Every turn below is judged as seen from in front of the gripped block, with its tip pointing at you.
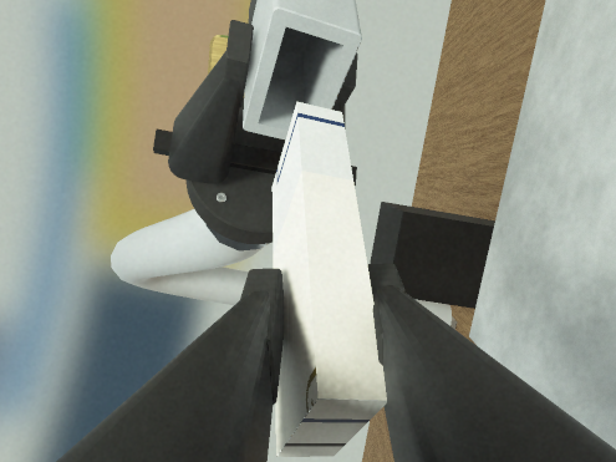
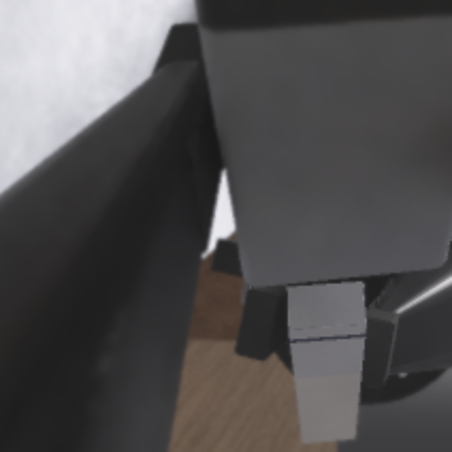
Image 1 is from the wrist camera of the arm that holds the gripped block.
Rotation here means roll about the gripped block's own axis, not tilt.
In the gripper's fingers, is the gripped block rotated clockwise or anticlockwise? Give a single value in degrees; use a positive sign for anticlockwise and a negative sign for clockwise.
18
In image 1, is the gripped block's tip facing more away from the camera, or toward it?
away
